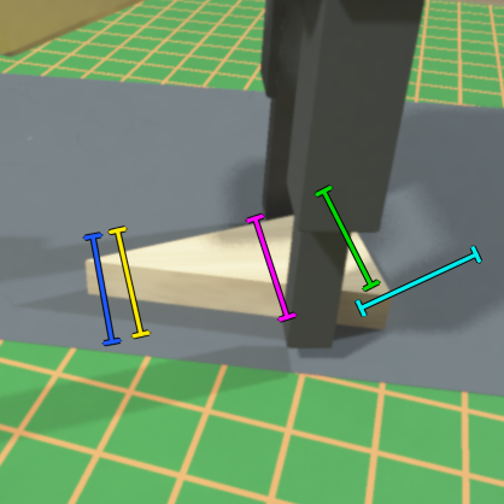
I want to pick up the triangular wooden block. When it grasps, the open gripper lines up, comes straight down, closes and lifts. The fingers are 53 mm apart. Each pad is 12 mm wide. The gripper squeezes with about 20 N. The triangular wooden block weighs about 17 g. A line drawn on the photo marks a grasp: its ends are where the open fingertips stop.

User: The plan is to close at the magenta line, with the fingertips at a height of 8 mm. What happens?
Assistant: It's held firmly, and lifts cleanly.
